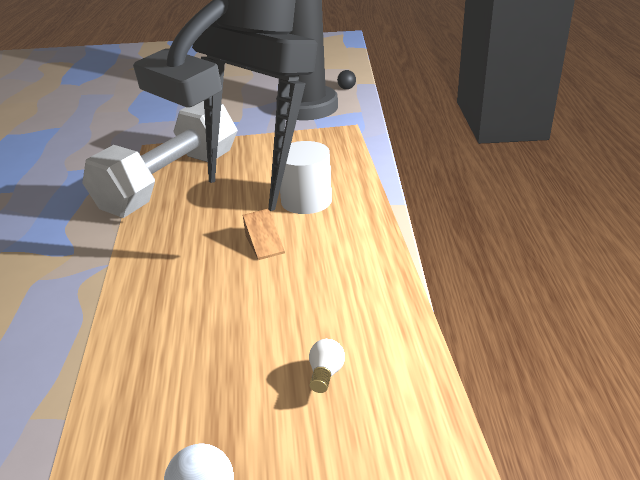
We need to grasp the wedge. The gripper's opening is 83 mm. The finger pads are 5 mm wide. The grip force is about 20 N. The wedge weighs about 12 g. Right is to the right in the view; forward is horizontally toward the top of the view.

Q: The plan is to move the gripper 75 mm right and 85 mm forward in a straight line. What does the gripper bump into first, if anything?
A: Nothing
